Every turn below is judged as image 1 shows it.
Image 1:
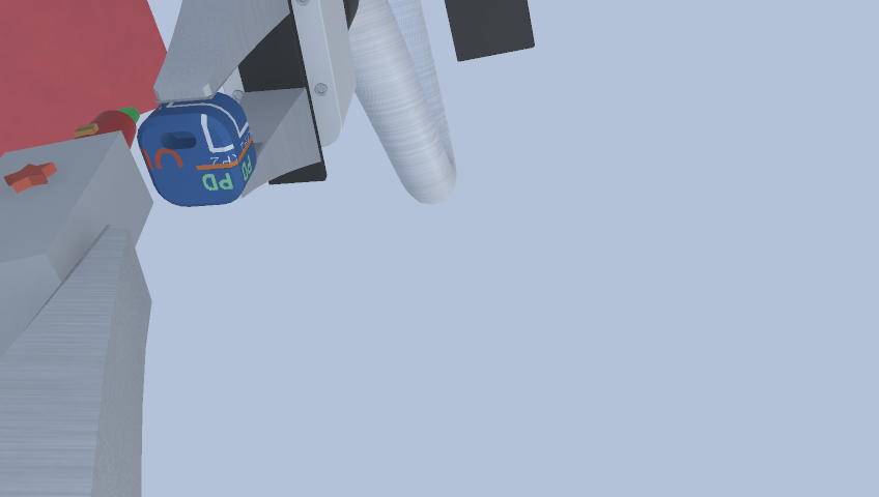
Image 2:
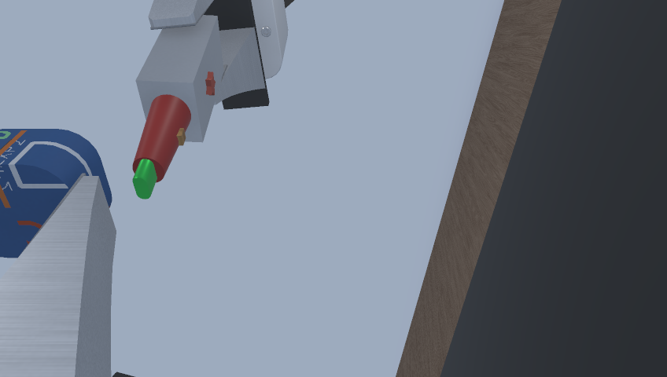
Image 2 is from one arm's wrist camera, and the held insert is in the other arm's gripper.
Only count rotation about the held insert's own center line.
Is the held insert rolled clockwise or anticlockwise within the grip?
Anticlockwise

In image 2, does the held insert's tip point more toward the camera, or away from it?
Toward
